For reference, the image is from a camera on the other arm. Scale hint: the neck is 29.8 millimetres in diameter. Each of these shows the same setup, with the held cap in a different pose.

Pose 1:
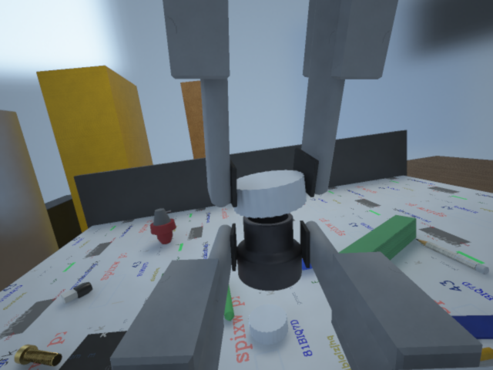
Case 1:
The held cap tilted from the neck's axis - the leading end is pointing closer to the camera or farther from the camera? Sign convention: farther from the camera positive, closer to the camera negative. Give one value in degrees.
1
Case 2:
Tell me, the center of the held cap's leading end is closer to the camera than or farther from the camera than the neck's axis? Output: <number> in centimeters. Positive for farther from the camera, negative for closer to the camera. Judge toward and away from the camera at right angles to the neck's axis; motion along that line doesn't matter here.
-1.89
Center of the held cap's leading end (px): (269, 203)
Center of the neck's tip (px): (267, 216)
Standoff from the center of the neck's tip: 1.37 cm

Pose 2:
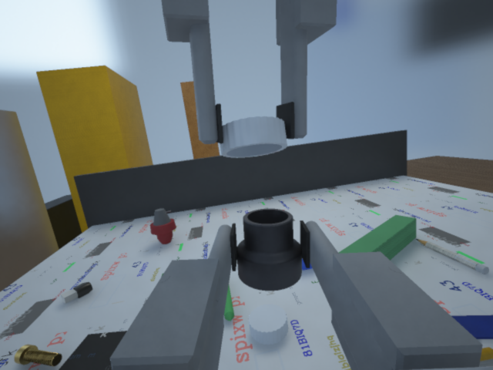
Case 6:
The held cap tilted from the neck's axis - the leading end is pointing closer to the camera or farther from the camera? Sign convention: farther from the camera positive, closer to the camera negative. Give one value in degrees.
-16
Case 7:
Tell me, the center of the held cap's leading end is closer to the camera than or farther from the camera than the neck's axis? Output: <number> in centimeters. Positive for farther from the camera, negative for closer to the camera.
-0.15
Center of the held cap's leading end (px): (254, 150)
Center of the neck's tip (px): (267, 216)
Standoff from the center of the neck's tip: 3.90 cm
